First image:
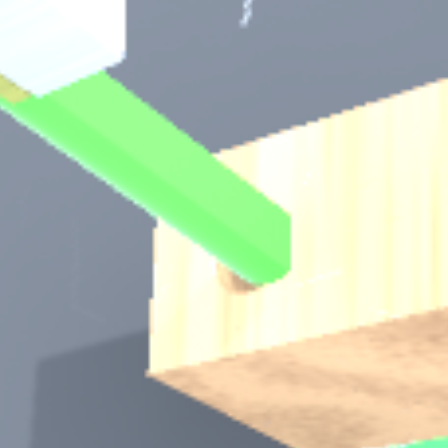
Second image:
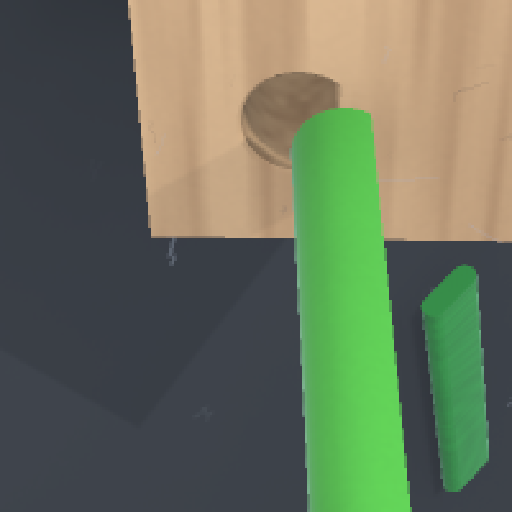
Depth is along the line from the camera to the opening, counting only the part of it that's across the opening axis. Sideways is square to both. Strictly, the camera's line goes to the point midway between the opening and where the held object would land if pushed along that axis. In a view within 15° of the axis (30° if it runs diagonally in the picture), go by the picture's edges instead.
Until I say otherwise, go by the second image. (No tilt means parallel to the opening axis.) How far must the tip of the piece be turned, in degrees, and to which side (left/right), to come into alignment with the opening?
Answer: 3 degrees, right
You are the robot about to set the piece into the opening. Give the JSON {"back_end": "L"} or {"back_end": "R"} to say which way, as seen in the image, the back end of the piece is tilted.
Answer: {"back_end": "R"}
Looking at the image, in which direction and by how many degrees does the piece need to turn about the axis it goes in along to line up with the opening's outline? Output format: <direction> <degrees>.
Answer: clockwise 3
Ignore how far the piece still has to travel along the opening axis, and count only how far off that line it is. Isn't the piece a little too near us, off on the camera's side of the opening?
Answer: No
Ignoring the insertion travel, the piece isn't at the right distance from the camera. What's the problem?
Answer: It's too far from the camera.
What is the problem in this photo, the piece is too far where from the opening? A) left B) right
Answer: B
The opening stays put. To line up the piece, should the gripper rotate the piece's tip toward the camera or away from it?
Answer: Rotate the tip 2° toward the camera.
